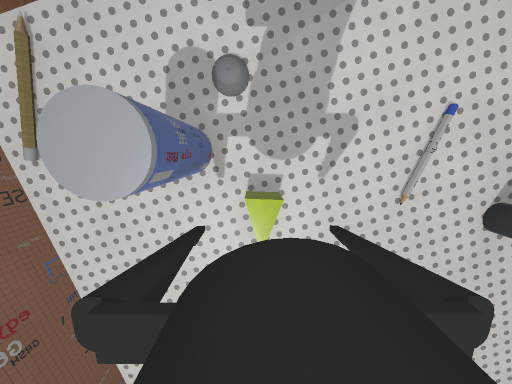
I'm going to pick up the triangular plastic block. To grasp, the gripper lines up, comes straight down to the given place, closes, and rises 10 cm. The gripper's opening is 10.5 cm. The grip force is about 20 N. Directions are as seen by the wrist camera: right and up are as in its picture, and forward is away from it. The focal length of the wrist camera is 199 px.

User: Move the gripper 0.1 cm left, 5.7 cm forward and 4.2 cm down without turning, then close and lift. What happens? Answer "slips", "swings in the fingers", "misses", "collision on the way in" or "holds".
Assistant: misses

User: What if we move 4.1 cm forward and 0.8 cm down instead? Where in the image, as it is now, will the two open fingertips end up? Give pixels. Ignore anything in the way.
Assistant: [215, 228] and [315, 228]

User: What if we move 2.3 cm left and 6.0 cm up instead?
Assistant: [178, 157] and [302, 157]
